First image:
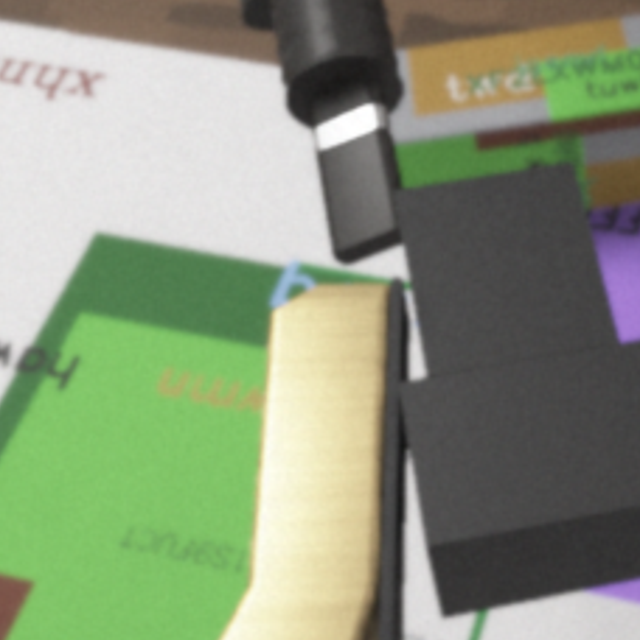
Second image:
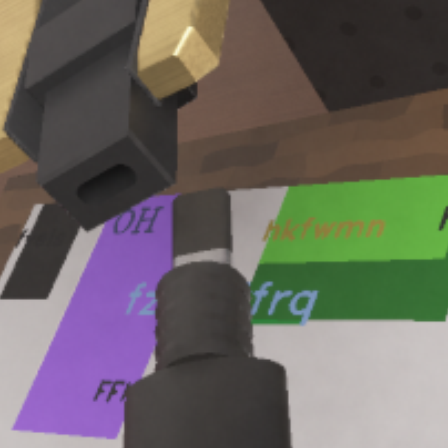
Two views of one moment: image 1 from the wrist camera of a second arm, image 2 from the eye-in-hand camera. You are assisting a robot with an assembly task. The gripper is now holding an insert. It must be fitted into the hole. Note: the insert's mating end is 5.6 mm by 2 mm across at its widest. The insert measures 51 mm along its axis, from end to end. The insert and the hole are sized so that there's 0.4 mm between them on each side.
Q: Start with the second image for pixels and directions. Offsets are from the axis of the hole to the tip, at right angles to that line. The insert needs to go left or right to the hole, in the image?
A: Left
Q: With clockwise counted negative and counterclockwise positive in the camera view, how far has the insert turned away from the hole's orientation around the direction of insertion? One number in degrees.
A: -20°
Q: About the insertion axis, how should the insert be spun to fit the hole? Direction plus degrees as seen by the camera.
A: CCW 20°
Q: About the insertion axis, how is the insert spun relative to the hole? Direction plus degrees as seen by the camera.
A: CW 20°
